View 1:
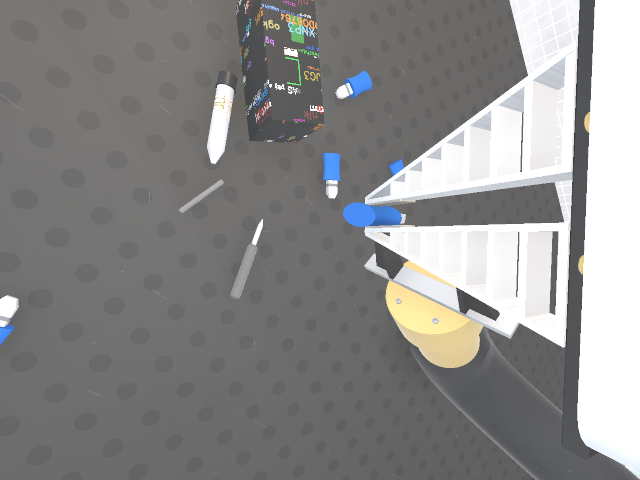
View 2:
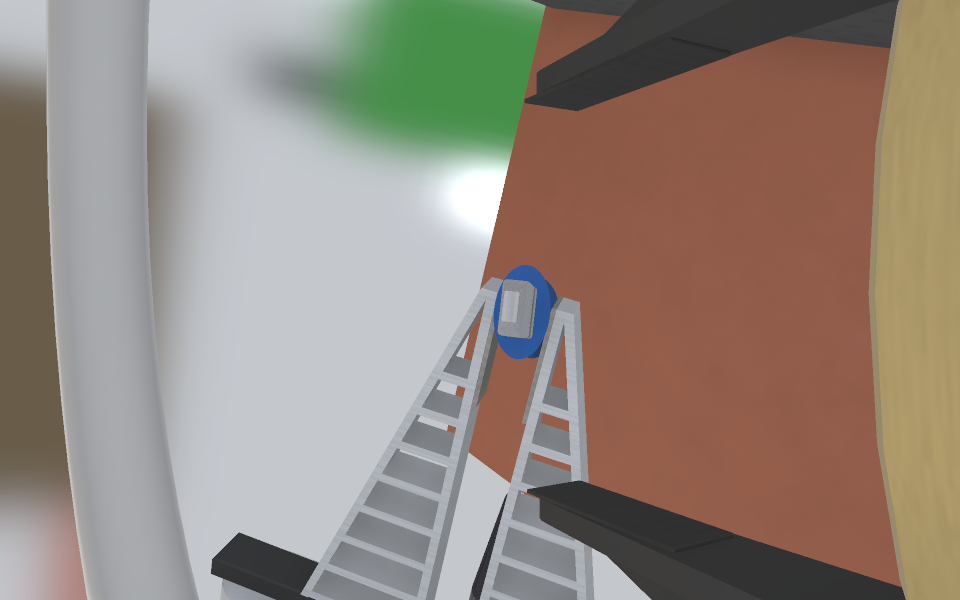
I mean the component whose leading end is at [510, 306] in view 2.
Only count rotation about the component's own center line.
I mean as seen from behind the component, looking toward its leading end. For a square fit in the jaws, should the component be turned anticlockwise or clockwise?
anticlockwise
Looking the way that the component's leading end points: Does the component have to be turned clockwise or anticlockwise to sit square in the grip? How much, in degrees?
anticlockwise, 10 degrees
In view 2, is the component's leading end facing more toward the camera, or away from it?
toward
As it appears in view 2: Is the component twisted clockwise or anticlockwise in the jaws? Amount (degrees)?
anticlockwise, 10 degrees
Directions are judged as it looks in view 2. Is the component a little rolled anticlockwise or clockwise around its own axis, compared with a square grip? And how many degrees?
anticlockwise, 10 degrees
